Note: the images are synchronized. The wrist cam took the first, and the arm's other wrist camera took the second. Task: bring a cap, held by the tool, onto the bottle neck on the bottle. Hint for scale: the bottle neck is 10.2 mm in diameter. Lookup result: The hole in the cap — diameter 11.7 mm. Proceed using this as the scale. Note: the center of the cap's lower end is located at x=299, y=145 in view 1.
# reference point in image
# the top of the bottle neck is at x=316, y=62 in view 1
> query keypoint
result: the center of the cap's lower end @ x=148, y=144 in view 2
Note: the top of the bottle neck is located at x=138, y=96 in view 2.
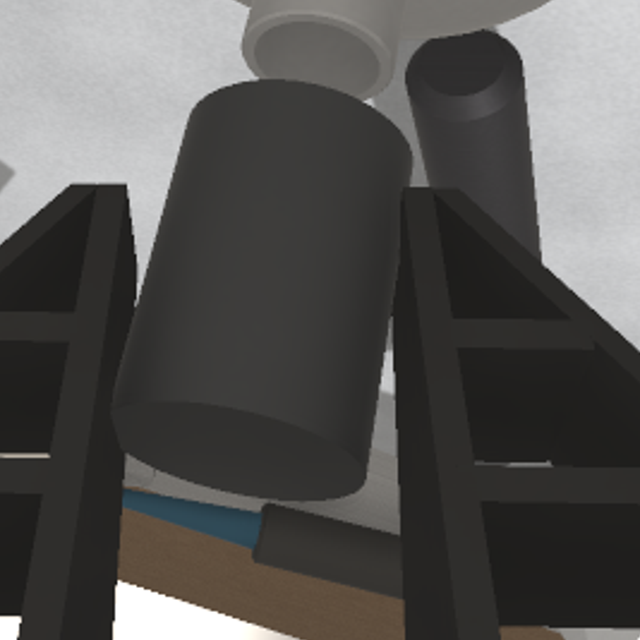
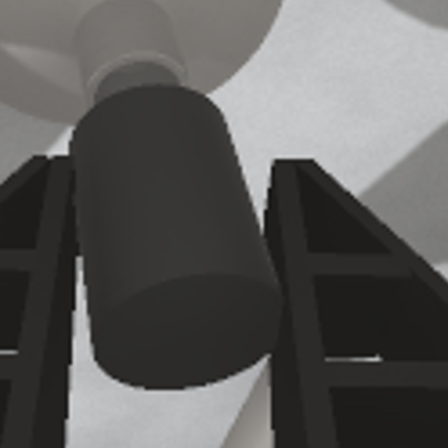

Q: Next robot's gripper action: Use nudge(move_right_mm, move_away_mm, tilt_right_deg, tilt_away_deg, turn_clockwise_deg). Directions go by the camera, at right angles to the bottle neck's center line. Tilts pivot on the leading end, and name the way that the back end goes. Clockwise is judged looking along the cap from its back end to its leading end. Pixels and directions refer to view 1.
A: nudge(-0.1, 0.0, 0, 0, 0)

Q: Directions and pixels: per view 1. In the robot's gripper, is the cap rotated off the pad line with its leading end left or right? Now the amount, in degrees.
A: 10° right
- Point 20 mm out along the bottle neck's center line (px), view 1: x=255, y=343
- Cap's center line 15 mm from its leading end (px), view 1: x=252, y=367
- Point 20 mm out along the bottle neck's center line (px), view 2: x=177, y=263
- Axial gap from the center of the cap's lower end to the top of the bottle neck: 6.5 mm
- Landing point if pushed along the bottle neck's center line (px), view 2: x=137, y=96
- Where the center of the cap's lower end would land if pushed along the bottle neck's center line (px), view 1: x=317, y=62
